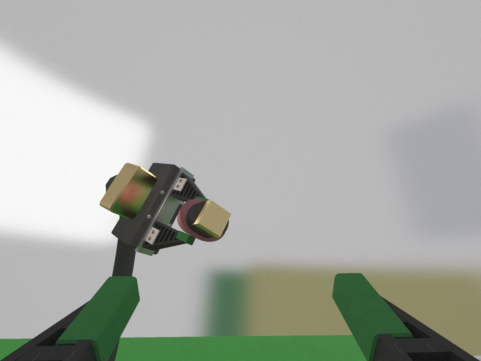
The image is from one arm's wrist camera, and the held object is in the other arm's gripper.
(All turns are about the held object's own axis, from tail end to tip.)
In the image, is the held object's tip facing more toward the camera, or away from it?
toward
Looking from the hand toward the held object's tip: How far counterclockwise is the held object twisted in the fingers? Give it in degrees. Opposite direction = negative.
+6.5
